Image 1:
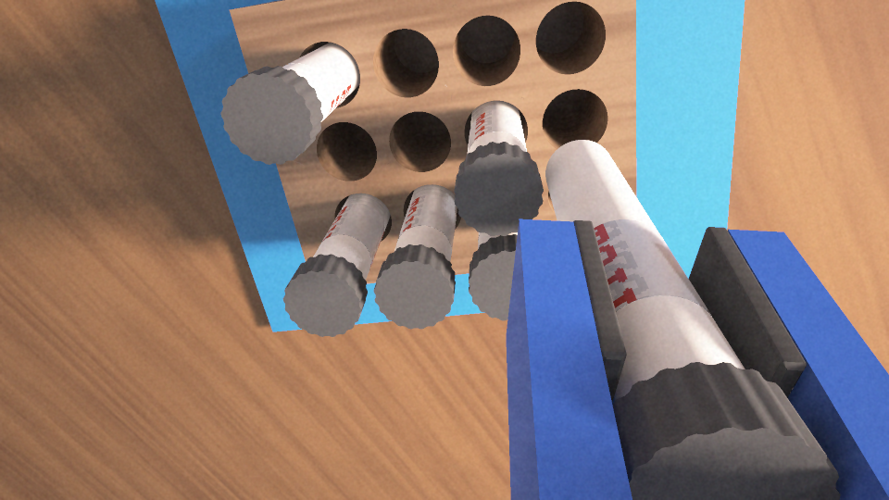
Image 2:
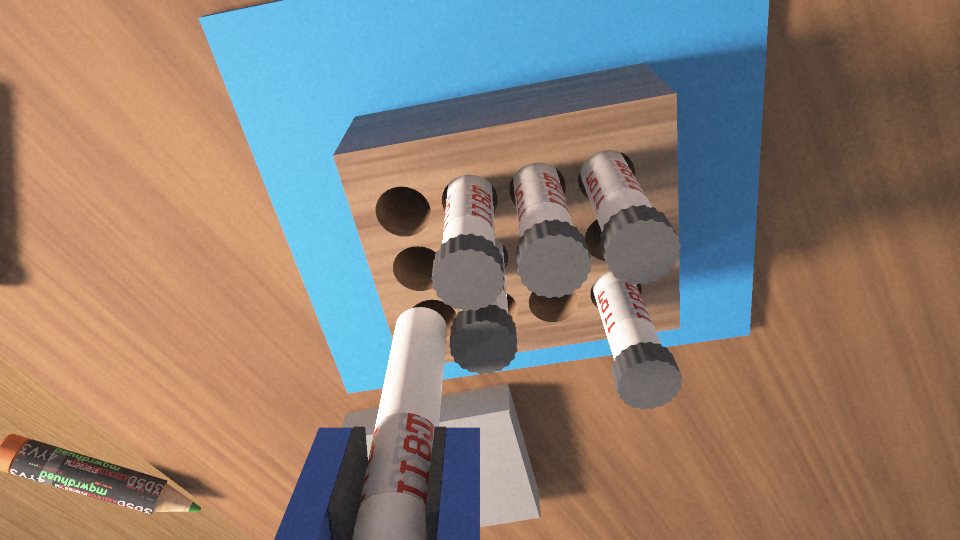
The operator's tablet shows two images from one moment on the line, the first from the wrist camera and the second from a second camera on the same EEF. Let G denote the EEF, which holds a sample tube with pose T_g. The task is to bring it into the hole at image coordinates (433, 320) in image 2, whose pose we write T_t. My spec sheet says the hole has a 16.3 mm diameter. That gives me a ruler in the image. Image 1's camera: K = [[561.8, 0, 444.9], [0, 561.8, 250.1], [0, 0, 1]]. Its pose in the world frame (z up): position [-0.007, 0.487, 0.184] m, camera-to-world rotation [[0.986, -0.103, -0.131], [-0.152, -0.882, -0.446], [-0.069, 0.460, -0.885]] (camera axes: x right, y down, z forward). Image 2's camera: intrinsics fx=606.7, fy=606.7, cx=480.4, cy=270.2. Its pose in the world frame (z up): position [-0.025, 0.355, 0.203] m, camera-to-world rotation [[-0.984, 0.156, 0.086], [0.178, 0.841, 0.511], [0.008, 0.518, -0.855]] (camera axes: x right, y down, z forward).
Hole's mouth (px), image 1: (570, 39)
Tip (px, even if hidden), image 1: (578, 170)
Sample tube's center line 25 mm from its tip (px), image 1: (600, 221)
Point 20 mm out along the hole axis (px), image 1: (583, 51)
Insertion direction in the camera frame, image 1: [0.07, -0.46, 0.89]
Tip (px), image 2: (421, 325)
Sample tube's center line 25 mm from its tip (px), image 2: (412, 390)
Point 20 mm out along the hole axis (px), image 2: (429, 359)
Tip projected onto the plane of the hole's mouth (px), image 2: (429, 264)
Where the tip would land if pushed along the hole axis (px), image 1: (560, 128)
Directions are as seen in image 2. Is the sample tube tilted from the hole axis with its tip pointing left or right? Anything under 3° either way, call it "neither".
neither
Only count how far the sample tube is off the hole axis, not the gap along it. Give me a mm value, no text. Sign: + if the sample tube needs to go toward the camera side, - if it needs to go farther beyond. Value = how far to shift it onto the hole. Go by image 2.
-21.2
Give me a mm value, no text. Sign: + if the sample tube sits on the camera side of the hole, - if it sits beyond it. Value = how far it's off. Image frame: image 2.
21.2
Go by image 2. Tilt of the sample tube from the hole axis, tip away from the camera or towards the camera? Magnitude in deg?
0.1° away
